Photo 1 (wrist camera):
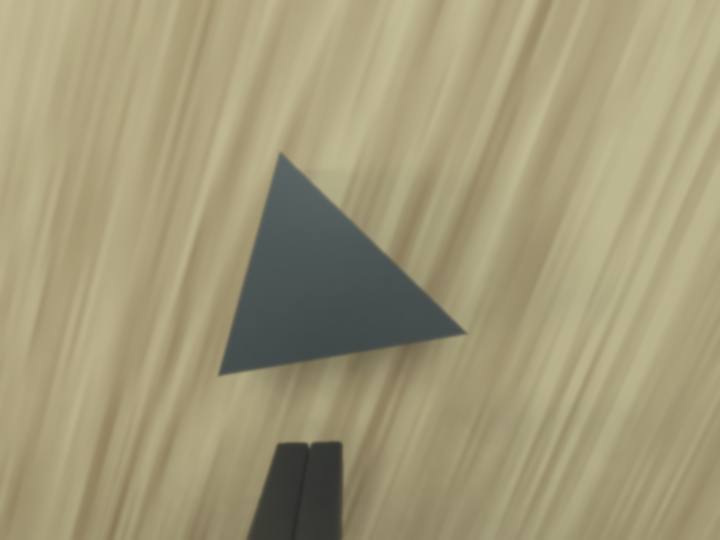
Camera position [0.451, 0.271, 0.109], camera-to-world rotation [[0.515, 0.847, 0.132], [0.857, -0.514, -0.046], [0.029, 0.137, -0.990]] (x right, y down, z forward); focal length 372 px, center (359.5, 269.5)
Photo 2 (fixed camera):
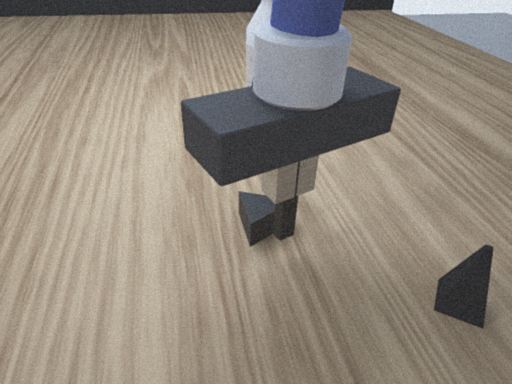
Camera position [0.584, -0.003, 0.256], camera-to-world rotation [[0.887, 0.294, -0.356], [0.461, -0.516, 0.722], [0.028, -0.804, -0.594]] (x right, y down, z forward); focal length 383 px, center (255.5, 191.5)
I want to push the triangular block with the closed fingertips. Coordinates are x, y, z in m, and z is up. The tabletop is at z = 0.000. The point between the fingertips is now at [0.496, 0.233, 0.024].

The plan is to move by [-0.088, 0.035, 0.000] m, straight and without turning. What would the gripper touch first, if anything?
The triangular block

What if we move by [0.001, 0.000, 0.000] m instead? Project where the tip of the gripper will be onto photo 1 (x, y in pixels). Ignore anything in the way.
[313, 461]
